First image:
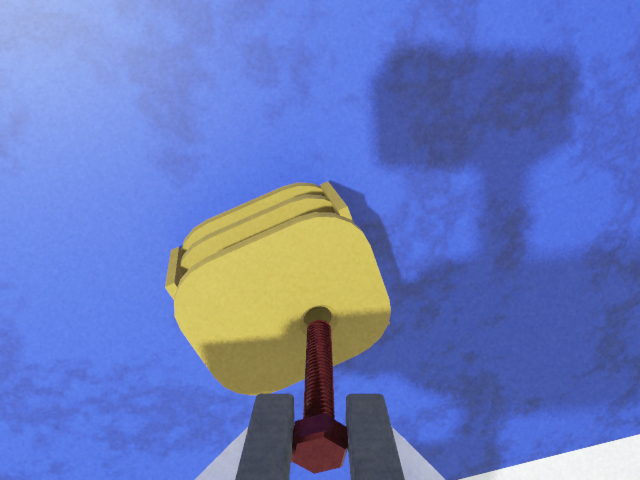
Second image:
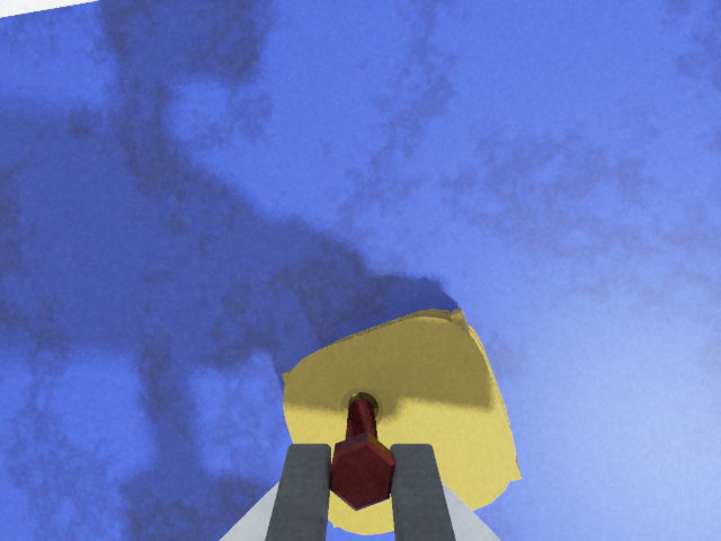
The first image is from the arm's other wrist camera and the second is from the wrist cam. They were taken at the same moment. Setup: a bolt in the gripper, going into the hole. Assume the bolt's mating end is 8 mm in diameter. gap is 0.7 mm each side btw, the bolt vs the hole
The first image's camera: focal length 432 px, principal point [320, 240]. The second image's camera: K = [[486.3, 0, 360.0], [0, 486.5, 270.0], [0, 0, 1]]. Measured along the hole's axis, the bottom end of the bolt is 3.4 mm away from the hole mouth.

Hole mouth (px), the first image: [319, 321]
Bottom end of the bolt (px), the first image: [319, 329]
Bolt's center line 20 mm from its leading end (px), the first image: [319, 374]
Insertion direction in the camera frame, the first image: [-0.23, -0.43, 0.87]
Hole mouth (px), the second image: [361, 409]
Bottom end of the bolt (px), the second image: [361, 411]
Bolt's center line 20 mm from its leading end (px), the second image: [361, 434]
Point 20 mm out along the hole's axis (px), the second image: [343, 431]
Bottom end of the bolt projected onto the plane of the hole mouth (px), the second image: [363, 408]
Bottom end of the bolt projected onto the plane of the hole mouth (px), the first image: [316, 322]
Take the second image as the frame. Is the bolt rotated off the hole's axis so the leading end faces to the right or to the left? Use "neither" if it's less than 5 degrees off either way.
Left
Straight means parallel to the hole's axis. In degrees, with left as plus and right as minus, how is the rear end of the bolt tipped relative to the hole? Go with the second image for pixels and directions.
-13°
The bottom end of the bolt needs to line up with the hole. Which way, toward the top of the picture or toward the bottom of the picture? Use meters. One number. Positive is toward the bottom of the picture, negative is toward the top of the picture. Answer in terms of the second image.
0.000
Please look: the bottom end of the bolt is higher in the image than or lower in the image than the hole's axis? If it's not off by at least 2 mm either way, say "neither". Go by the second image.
neither
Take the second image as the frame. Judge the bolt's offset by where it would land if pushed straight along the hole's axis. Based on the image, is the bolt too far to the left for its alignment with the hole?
No
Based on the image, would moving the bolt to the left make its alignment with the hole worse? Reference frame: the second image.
No
